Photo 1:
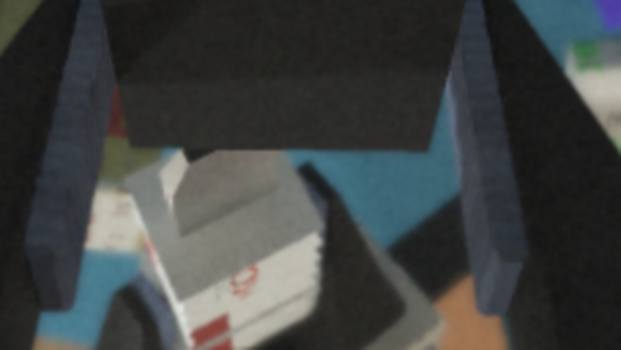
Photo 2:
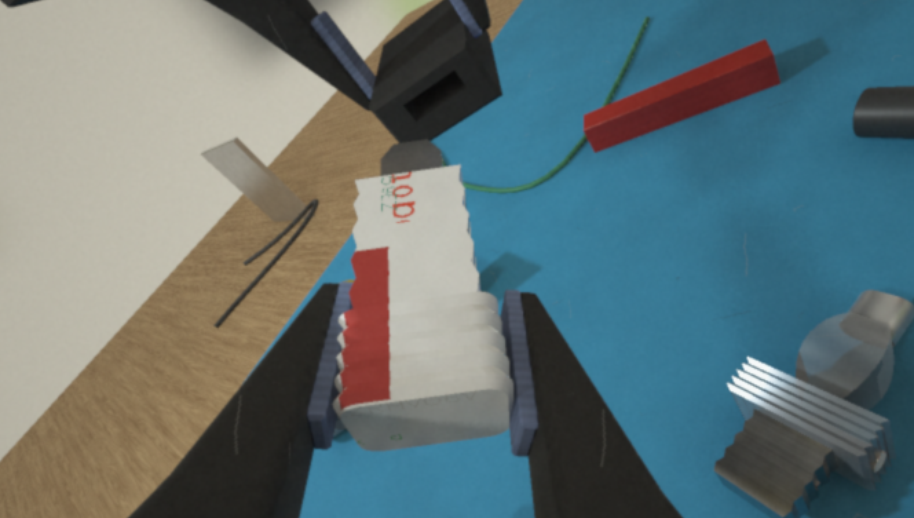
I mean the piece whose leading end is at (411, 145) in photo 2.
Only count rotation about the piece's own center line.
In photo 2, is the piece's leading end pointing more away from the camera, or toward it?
away

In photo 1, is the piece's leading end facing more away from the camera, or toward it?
toward

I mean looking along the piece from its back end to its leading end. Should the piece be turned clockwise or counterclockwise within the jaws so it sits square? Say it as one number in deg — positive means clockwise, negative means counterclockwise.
10
